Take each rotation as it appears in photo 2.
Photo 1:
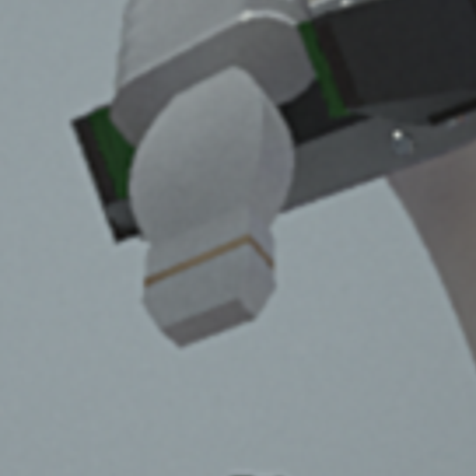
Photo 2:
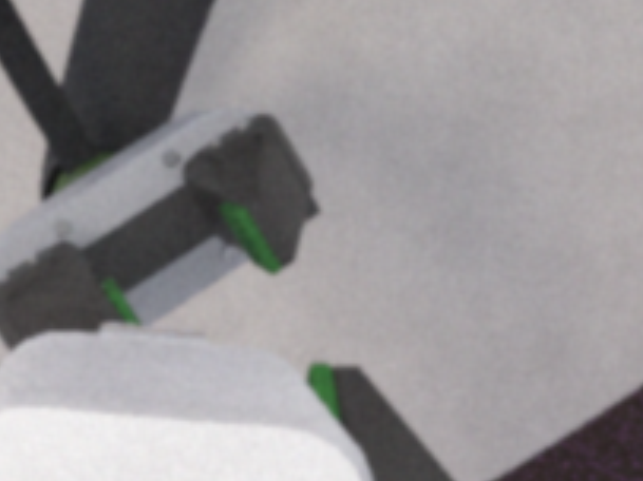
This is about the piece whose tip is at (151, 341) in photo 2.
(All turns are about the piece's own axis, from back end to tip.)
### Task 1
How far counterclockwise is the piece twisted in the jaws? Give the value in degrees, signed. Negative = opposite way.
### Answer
-5.1
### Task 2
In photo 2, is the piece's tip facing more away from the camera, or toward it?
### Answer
Away
